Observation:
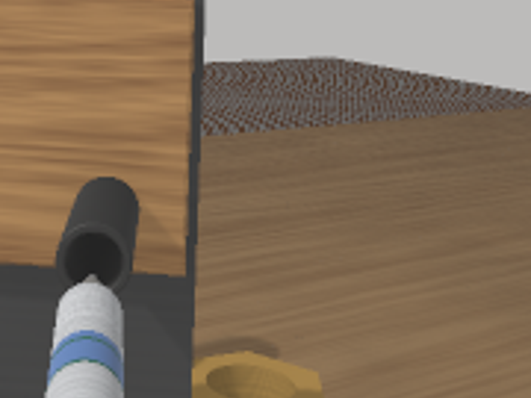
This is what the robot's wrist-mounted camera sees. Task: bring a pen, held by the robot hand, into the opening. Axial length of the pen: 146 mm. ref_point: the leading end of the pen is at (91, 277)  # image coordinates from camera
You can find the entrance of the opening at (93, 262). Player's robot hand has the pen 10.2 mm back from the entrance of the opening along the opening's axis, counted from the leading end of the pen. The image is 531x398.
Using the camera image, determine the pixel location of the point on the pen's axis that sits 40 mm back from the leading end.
(86, 377)
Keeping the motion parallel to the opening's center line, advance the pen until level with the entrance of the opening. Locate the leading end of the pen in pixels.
(96, 258)
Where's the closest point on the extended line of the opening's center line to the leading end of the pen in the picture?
(89, 281)
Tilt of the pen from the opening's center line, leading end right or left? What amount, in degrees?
left, 3°
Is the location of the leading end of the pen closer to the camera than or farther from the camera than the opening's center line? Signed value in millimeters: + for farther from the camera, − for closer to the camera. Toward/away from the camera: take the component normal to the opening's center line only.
-0.9
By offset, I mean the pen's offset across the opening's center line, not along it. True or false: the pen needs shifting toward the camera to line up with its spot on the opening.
False
